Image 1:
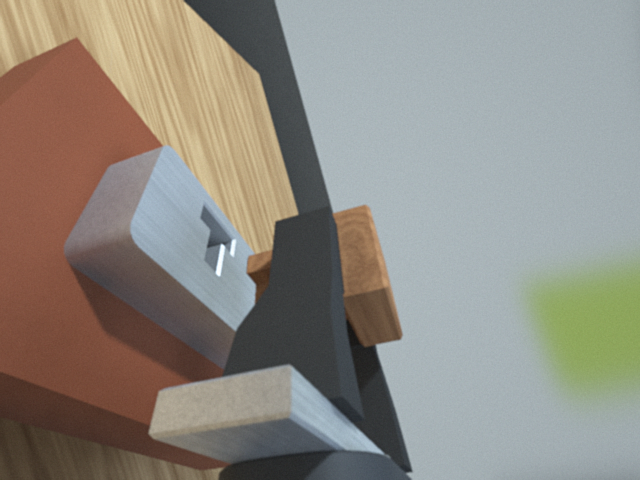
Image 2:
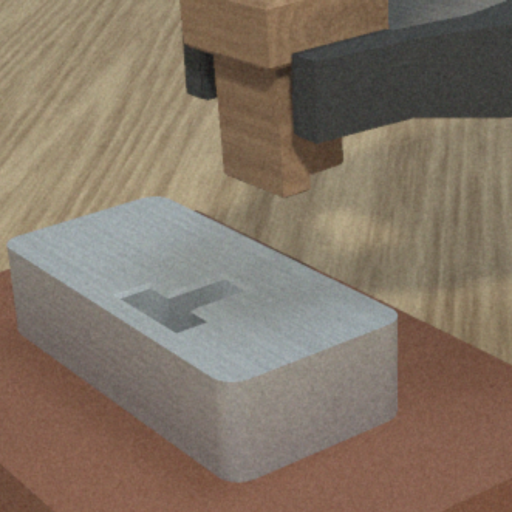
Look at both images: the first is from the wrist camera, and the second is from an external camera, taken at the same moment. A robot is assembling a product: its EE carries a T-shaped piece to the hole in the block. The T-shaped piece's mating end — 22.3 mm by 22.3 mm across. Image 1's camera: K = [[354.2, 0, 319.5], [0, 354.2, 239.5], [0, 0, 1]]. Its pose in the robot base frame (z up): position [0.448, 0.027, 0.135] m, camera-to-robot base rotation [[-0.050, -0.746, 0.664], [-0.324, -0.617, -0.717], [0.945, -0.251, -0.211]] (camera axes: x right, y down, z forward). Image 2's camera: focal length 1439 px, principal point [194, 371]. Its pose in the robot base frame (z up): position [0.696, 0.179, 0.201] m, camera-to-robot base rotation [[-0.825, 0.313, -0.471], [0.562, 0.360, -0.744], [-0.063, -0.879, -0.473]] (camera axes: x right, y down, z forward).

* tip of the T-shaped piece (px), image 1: [259, 301]
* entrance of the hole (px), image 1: [216, 243]
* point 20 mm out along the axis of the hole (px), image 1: [262, 230]
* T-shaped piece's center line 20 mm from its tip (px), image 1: [315, 288]
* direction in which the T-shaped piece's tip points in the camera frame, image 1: [-0.95, 0.25, 0.18]
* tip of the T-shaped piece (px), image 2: [293, 174]
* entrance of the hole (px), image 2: [192, 296]
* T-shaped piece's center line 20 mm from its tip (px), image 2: [287, 87]
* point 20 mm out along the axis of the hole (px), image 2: [186, 211]
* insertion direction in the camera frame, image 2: [0.06, 0.88, 0.47]
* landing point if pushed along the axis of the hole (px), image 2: [296, 254]
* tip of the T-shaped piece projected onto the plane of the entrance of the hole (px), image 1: [207, 313]
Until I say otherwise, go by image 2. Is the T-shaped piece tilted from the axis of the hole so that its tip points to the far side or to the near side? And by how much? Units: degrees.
near side, 0.7 deg
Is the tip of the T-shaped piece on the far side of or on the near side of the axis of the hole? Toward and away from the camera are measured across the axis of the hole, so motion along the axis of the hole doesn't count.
far side
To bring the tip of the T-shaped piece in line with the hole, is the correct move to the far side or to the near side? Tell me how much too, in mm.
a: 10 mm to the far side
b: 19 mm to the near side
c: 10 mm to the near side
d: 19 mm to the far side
b
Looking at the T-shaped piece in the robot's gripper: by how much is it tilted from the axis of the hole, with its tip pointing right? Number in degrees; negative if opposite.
1.8
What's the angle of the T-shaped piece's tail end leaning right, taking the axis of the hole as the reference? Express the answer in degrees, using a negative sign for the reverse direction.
-1.8
